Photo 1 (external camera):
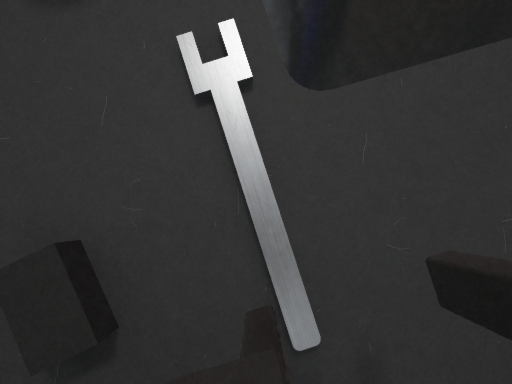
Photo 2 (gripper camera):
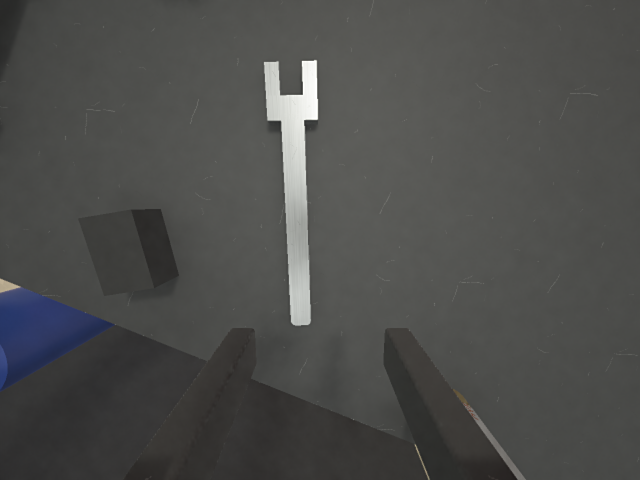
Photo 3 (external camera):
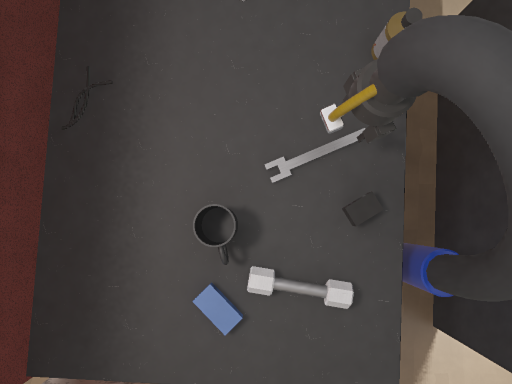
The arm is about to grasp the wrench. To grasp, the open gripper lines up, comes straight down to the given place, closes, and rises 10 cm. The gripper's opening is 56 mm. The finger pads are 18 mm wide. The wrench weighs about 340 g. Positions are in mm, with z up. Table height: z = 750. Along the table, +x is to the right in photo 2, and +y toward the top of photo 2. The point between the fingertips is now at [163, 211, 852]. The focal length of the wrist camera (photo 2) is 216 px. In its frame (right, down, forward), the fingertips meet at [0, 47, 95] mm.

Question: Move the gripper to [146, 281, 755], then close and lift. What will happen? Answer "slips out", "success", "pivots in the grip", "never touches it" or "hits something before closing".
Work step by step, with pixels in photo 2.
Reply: Open fingertips: [266, 194] and [333, 194]
Their height above the table: 5 mm
Way in: clear.
The fingers overlap it by 5 mm from their tips.
Width at the pads: 17 mm
Once gripped, the pads press on it head-on.
Weight: about 340 g
Center of mass: [296, 193], 1 mm horizontally from the middle of where it's gripped
The pads can hold that.
Answer: success

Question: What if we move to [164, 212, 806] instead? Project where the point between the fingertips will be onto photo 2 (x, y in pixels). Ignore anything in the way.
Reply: [321, 299]

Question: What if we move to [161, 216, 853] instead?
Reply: [315, 338]
